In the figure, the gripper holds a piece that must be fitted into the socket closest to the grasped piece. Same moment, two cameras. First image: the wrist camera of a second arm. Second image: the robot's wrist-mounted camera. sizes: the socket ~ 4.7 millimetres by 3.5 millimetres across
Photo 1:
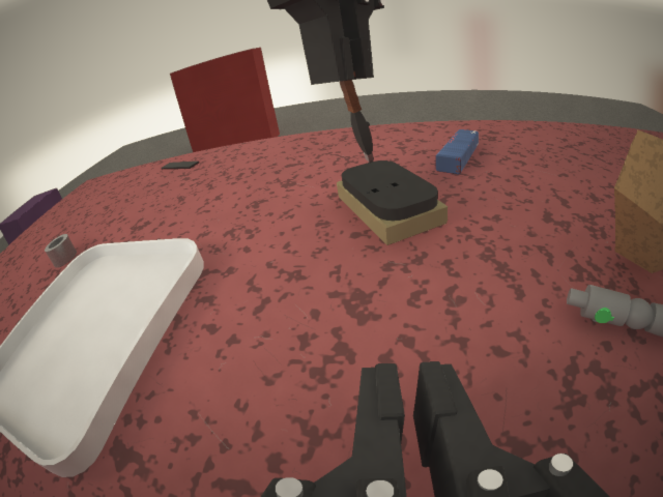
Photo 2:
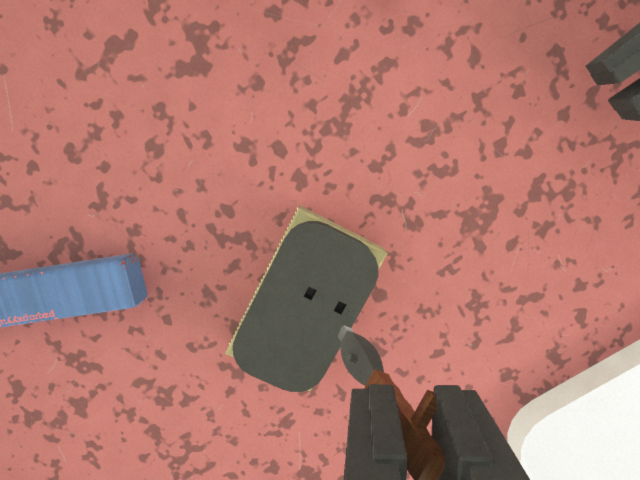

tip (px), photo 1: (370, 161)
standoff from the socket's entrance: 17.6 mm
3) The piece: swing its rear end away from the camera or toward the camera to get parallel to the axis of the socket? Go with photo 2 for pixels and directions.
toward
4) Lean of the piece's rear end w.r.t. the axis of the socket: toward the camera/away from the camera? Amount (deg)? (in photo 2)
4 degrees away
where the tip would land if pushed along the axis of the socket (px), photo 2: (339, 310)
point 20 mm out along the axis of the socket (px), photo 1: (371, 158)
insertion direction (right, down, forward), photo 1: [0.15, 0.80, 0.57]
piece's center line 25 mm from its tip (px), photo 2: (367, 369)
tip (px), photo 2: (343, 329)
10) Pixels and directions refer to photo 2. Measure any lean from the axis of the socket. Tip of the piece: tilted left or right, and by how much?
Left by 11°
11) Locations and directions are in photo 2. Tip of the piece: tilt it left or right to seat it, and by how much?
Right by 11°
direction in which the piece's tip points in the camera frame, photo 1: [0.31, 0.70, 0.65]
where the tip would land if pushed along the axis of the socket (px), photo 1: (373, 189)
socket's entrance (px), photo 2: (340, 307)
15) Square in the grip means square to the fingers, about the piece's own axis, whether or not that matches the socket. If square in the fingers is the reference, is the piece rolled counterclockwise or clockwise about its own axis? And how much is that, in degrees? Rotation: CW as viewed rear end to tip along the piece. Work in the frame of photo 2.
29 degrees clockwise
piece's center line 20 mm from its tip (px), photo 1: (361, 129)
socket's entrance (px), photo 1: (375, 190)
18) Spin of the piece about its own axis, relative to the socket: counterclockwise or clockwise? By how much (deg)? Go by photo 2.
1 degree counterclockwise
